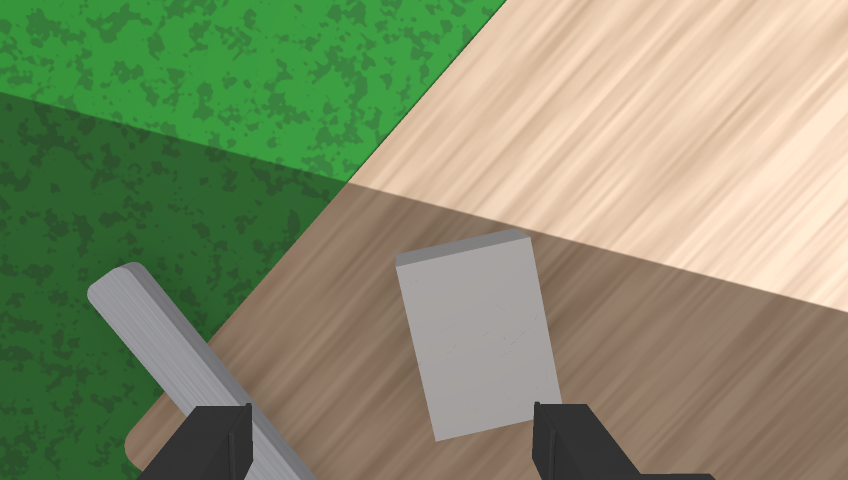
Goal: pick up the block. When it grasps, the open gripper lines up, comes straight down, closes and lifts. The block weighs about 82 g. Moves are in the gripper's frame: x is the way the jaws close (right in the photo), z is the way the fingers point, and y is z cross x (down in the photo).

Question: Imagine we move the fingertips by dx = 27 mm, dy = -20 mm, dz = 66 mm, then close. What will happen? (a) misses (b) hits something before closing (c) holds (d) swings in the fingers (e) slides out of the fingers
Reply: c
